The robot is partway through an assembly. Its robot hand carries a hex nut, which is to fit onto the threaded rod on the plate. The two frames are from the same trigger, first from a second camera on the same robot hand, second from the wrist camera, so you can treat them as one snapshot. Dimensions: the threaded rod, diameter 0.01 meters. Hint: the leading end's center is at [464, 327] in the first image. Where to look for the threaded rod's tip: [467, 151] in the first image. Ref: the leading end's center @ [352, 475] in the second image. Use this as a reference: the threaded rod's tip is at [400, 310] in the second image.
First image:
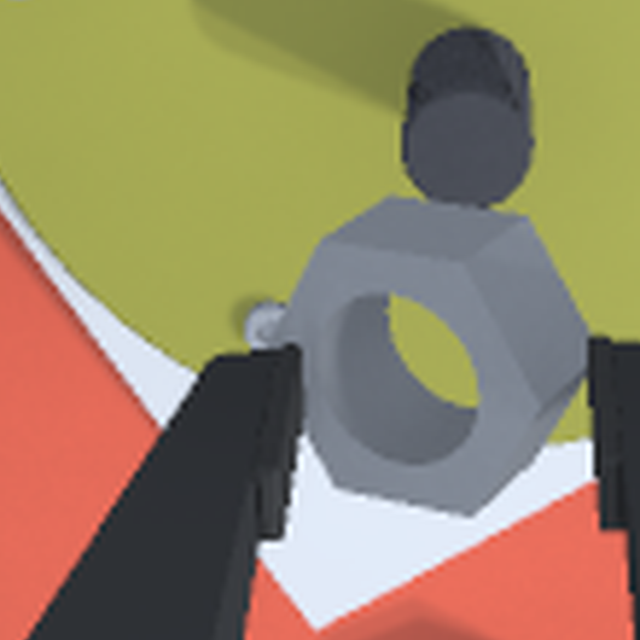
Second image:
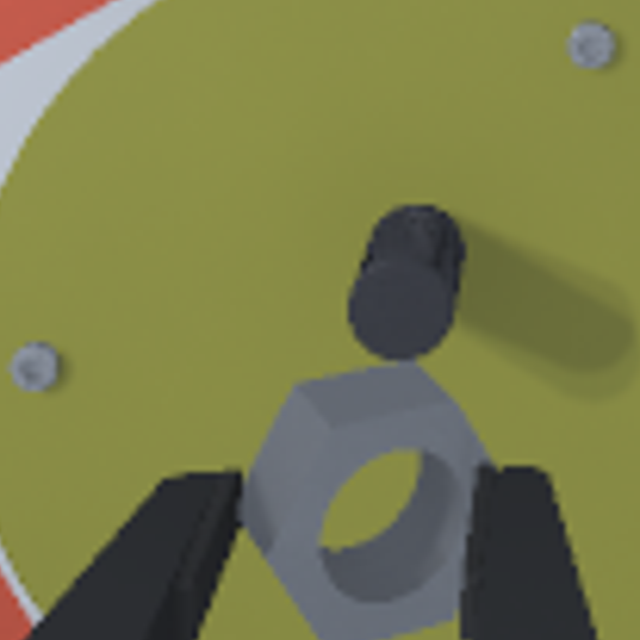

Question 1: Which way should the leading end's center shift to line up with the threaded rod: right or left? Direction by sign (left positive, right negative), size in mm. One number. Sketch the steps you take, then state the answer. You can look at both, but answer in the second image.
Leading end at [352, 475], threaded rod at [400, 310]
Gap along the axis ≈ 32.4 mm
Pushed straight on, it lands at [397, 313]
Its miss has a component of 1.7 px left
Scale that way ≈ 10.9 px/mm
Offset = 1.7 / 10.9 = 0.2 mm
Answer: -0.2

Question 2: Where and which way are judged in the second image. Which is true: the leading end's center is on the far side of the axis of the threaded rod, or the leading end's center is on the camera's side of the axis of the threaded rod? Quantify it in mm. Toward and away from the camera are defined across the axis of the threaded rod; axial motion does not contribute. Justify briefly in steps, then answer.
The second image: leading end at [352, 475], threaded rod at [400, 310]
The first image: leading end at [464, 327], threaded rod at [467, 151]
Let g be the gap along the axis, d the offset away from the second image's camera, and s the offset to the right in the second image
s ≈ -0.2 mm
In the second image it looks 11.9 mm out along the axis: 0.36 g + 0.93 d = 11.9
In the first image it looks 10.7 mm out along the axis: 0.34 g - 0.92 d - 0.18 s = 10.7
Solving: g = 32.2 mm, d = 0.3 mm
Answer: Far side, 0.3 mm

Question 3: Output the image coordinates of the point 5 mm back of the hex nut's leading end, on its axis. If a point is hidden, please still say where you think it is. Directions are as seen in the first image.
[425, 358]

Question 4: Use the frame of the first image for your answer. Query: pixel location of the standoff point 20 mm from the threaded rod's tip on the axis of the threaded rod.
[463, 254]

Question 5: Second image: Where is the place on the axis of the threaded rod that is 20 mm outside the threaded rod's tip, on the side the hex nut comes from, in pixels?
[374, 402]

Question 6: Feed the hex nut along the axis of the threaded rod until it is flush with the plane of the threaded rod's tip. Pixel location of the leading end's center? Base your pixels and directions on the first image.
[470, 148]
